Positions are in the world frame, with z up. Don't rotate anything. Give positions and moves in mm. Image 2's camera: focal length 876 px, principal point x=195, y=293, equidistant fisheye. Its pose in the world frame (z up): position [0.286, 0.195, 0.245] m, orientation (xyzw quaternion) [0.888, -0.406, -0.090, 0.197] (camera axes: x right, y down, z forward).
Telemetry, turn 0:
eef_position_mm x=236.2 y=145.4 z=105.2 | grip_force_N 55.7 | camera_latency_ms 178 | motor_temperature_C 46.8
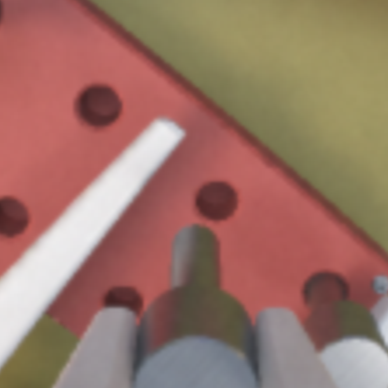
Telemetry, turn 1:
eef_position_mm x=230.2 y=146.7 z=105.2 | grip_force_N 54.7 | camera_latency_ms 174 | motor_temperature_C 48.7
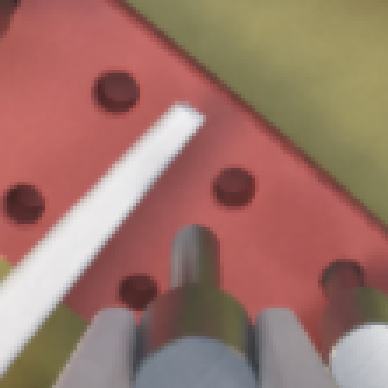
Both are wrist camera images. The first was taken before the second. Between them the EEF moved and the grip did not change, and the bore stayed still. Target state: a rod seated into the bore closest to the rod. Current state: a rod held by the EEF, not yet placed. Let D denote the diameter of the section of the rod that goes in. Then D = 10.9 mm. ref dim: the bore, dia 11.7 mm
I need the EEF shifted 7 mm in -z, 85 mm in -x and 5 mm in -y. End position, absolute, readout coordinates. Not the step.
x=145.2 y=141.7 z=98.2
